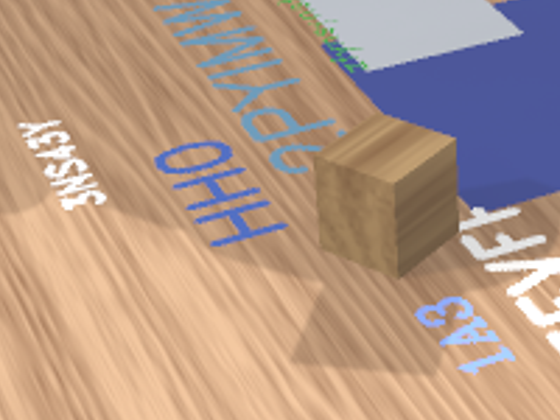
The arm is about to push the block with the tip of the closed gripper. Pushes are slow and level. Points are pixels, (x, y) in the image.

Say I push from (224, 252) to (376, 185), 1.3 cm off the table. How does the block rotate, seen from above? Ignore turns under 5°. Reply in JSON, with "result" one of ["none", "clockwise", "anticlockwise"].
{"result": "clockwise"}
